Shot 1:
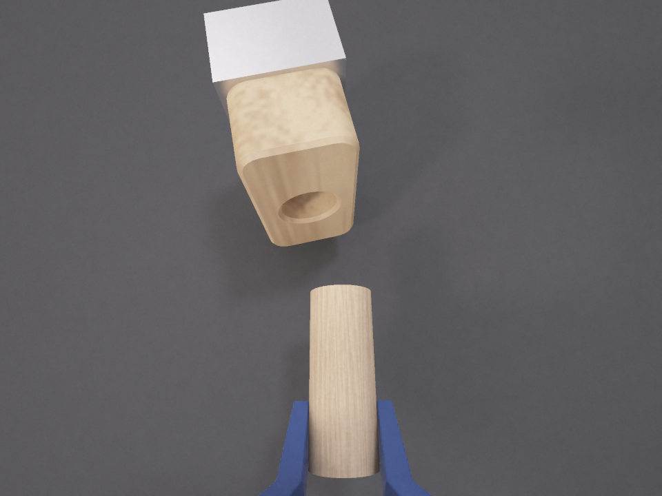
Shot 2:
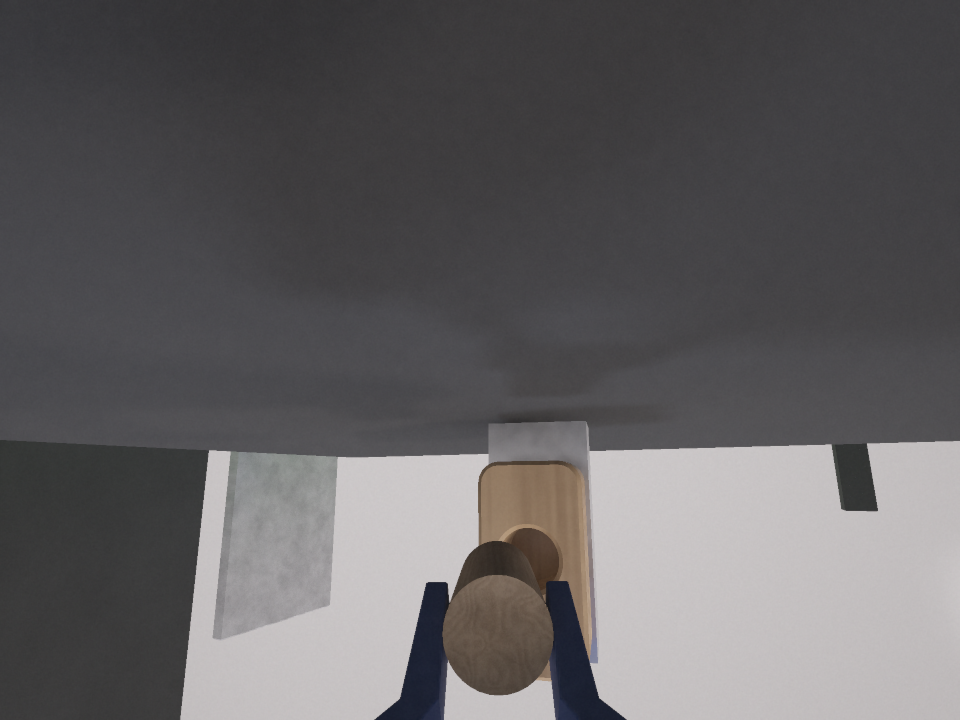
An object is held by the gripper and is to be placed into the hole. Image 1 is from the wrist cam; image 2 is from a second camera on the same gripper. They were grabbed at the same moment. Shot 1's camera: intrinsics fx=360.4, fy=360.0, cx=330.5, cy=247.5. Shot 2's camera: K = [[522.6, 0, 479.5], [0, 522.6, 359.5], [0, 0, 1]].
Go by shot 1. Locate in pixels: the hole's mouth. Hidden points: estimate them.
[310, 208]
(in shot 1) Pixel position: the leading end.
[340, 292]
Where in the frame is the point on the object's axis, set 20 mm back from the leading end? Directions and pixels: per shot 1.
[341, 357]
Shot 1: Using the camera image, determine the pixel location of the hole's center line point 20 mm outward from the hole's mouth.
[321, 261]
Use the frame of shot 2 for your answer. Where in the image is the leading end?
[496, 578]
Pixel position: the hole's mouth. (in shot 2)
[527, 560]
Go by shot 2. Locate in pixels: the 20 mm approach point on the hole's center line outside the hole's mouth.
[517, 570]
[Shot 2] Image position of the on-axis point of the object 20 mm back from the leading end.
[497, 596]
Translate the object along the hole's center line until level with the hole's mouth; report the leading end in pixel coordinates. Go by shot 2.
[516, 560]
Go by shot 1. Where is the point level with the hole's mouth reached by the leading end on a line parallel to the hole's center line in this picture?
[320, 206]
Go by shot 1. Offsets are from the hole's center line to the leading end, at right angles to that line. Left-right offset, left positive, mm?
-3.7 mm
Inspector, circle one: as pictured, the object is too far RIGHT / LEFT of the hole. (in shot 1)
Right
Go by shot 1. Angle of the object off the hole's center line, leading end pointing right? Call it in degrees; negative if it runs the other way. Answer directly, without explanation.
+12
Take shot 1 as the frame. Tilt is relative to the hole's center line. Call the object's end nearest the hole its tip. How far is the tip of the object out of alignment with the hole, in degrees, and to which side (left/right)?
12 degrees, right
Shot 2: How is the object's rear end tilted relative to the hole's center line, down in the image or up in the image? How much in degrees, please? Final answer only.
0°
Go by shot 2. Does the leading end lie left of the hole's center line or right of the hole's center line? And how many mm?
3.7 mm left
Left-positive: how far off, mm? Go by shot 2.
3.7 mm
